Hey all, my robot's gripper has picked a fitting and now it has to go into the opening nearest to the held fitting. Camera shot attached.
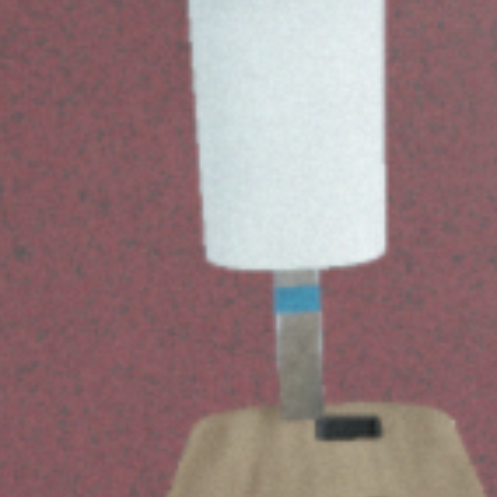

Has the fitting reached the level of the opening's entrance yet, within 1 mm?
yes
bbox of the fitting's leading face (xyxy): [281, 390, 322, 421]
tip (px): (302, 405)
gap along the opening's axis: 1 mm

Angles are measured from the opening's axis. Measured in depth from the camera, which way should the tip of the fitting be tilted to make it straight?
Toward the camera

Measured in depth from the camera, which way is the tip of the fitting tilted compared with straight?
Away from the camera
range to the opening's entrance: 13.0 cm

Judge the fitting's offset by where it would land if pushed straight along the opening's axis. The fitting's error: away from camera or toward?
Away from the camera.

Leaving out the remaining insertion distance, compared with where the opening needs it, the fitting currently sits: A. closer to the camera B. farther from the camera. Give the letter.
B
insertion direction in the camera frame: [0.04, 0.94, 0.34]
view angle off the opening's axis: 77.4°
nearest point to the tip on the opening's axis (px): (348, 419)
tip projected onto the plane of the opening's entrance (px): (302, 413)
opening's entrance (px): (348, 427)
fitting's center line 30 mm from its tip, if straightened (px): (290, 74)
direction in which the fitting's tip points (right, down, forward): [0.04, 0.88, 0.47]
